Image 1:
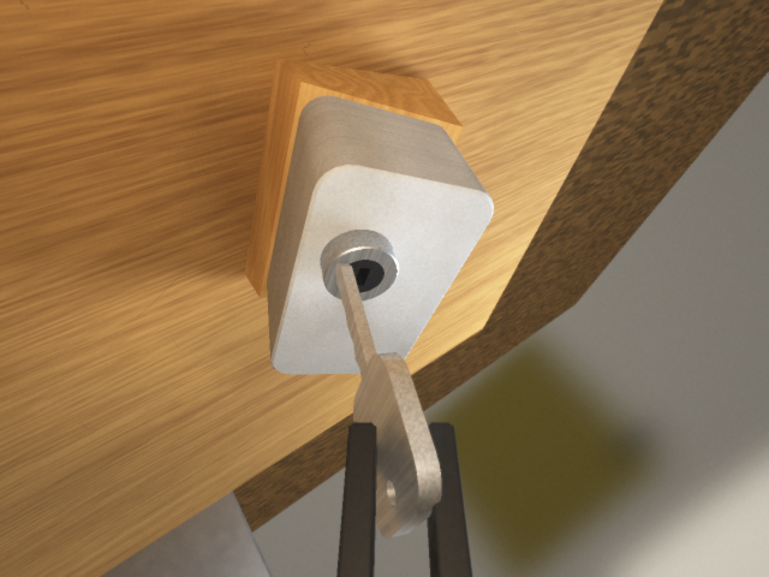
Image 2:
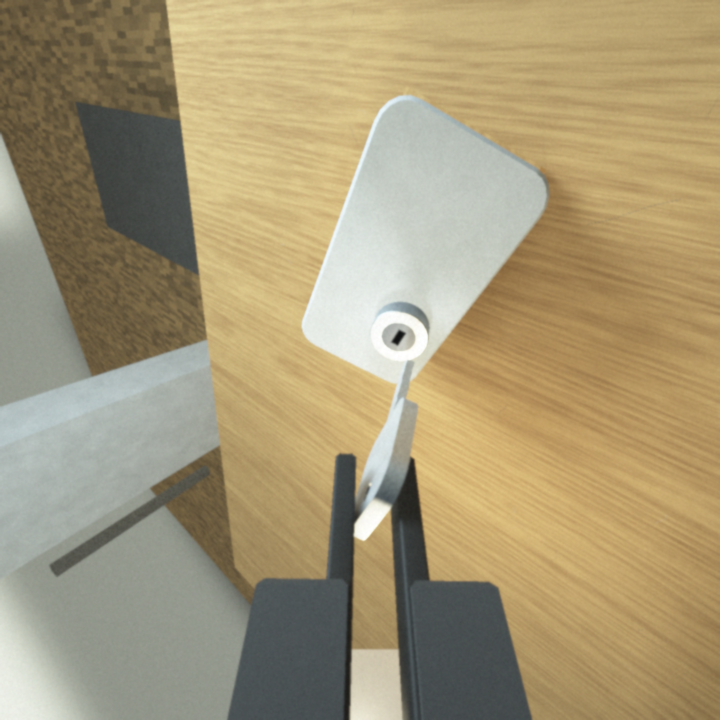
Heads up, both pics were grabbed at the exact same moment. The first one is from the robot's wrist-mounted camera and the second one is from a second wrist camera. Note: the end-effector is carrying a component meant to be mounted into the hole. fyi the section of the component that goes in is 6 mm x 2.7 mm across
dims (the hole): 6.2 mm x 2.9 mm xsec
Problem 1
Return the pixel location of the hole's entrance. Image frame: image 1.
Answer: (361, 276)

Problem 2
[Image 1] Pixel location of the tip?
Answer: (341, 266)

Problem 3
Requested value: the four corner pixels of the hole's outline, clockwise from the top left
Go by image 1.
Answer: (360, 267), (370, 268), (363, 285), (353, 284)

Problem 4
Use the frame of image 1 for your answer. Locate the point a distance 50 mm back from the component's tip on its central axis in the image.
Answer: (398, 478)

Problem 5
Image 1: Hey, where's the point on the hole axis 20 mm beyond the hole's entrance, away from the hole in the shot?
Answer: (378, 337)

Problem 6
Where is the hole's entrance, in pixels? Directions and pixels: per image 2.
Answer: (398, 337)

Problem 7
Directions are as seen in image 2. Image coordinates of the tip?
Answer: (409, 361)

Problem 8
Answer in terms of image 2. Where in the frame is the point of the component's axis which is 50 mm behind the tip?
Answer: (377, 487)

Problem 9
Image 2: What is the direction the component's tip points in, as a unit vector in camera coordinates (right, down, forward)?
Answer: [0.25, -0.53, 0.81]

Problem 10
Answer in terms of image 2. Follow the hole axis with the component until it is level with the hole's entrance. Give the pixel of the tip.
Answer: (409, 357)

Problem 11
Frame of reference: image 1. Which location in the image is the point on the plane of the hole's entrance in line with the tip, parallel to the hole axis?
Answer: (340, 259)

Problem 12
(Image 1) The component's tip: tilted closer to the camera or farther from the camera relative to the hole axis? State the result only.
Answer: Closer

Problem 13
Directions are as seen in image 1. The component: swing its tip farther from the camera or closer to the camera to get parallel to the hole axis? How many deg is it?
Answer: Farther, 4°

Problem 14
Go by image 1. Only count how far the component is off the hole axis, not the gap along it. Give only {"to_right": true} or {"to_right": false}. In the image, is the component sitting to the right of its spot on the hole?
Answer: {"to_right": false}

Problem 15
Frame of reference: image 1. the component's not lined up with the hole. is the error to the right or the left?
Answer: to the left

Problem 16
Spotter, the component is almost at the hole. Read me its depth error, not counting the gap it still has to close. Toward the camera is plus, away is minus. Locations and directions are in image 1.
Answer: +8 mm

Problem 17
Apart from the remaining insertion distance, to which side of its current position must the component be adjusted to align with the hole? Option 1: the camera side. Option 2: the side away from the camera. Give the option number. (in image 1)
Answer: 2

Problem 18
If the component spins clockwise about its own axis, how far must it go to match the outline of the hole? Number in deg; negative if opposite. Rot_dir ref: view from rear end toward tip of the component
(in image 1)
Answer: 6

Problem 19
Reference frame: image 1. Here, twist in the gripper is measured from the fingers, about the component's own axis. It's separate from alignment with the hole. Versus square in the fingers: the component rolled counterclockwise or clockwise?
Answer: Clockwise

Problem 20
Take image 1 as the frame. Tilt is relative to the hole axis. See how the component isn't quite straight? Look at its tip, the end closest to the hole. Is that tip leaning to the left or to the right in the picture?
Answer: Left

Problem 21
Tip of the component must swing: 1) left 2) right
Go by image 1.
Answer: 2

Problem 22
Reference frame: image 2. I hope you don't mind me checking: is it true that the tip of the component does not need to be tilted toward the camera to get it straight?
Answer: No
